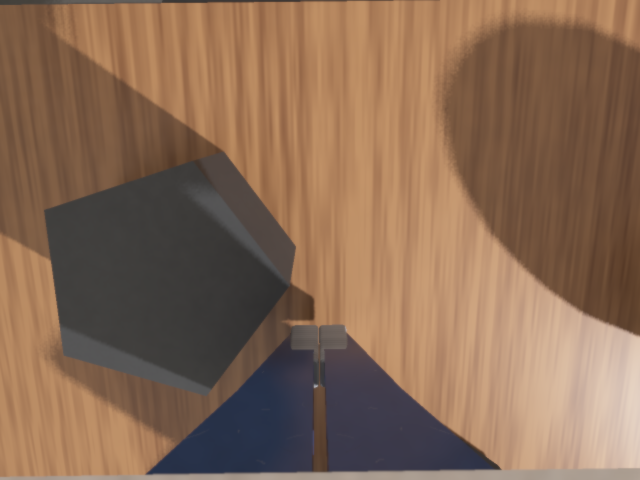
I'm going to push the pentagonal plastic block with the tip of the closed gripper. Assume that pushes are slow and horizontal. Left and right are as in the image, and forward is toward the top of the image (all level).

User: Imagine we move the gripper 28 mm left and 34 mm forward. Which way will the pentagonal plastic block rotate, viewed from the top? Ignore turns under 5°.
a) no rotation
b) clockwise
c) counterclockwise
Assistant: c

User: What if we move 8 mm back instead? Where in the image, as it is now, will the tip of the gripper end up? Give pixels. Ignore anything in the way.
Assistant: (318, 362)

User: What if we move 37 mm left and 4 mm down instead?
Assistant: (199, 331)
